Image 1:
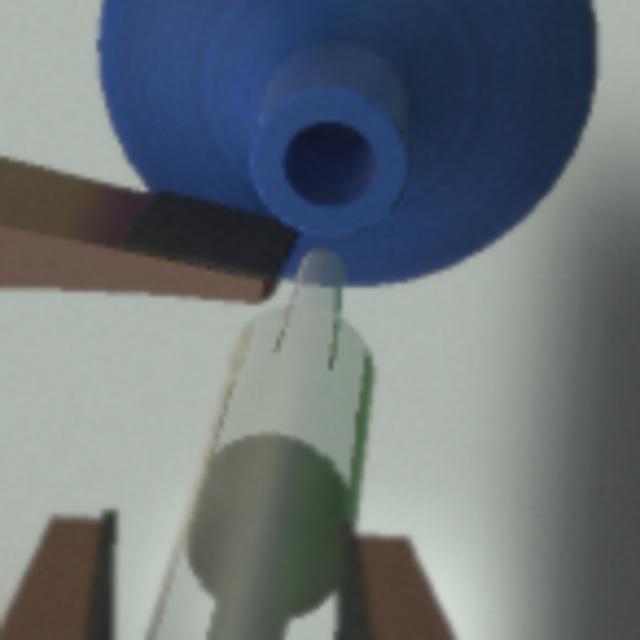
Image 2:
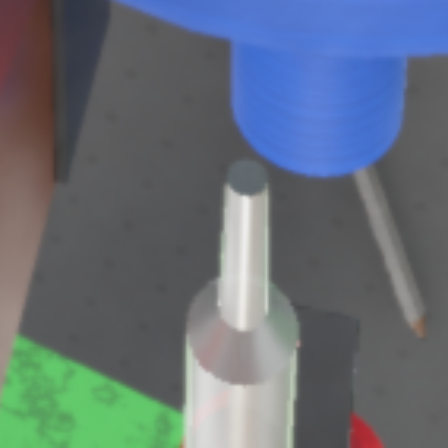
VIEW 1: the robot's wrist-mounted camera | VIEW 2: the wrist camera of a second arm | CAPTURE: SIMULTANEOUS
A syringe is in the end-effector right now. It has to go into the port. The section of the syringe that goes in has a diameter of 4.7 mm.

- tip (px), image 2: (247, 177)
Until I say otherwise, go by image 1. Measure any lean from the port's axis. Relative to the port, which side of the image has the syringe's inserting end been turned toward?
Right
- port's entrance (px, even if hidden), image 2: (316, 102)
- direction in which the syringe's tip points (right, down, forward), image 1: [0.24, -0.26, 0.93]
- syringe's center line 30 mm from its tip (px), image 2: (239, 401)
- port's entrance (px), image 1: (329, 164)
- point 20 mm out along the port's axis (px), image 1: (321, 244)
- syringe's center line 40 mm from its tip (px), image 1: (271, 515)
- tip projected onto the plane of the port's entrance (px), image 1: (327, 225)
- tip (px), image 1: (322, 269)
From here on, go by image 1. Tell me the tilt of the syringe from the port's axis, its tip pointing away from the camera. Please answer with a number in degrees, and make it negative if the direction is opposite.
-0.9
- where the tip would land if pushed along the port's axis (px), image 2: (248, 90)
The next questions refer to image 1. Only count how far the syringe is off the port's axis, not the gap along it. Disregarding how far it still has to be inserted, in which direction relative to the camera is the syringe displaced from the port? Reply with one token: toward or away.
away
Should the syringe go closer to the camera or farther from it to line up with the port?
Closer
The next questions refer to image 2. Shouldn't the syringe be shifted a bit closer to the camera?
Yes
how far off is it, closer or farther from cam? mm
farther, 0.8 mm
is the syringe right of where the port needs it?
no
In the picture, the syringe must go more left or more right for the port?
More right
